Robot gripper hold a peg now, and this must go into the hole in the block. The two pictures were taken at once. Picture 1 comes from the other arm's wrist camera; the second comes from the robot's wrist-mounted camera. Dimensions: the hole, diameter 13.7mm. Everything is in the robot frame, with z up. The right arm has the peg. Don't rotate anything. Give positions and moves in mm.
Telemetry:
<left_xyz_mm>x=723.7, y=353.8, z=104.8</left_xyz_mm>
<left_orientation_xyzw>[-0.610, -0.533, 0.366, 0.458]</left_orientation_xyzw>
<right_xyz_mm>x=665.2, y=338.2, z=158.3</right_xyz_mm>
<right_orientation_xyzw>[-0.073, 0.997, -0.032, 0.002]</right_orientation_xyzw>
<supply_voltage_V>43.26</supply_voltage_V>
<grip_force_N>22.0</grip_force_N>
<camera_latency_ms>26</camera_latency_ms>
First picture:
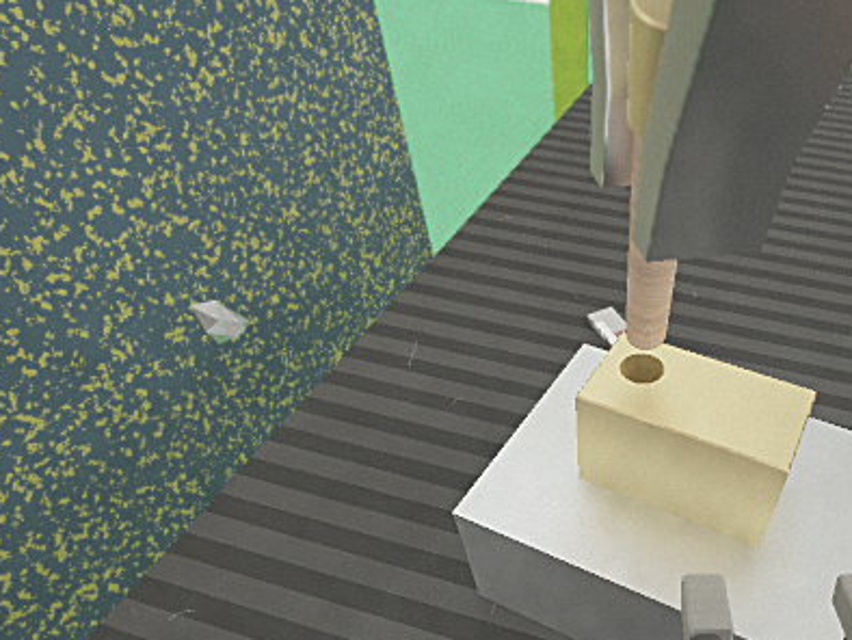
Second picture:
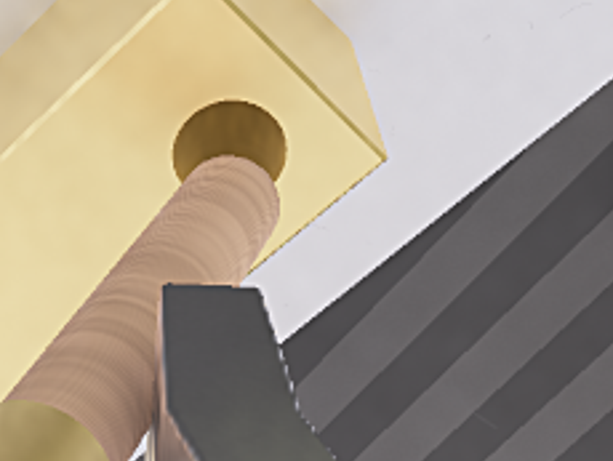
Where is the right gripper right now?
x=665.2, y=338.2, z=158.3

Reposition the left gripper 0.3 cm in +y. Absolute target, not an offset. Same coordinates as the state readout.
x=723.7, y=356.8, z=104.8

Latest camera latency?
26 ms
